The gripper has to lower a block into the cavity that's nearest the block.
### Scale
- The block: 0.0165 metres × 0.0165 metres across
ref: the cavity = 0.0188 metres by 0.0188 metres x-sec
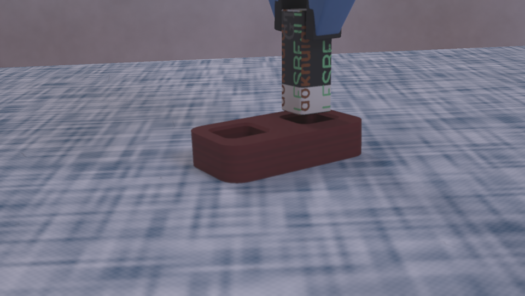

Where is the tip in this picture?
(305, 110)

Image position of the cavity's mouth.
(308, 117)

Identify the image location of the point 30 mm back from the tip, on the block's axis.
(306, 40)

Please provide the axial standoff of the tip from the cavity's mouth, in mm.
3 mm

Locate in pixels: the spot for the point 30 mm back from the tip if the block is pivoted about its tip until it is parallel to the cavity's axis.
(304, 40)

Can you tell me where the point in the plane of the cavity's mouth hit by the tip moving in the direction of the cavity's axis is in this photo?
(306, 116)

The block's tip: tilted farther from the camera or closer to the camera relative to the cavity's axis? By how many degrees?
closer, 2°

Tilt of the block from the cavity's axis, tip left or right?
left

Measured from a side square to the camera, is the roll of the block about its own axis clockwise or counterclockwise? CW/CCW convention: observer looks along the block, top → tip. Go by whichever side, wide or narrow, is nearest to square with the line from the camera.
counterclockwise

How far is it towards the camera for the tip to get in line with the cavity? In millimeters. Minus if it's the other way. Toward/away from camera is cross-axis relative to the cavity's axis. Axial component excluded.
0

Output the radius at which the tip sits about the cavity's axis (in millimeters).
1 mm

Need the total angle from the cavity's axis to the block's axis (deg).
2°
